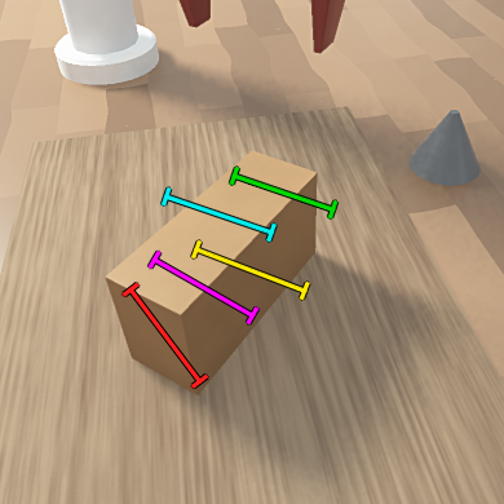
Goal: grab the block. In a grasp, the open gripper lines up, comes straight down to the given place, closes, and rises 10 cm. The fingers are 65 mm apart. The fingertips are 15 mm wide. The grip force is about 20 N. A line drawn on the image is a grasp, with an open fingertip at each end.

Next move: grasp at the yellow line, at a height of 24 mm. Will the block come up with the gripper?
Yes
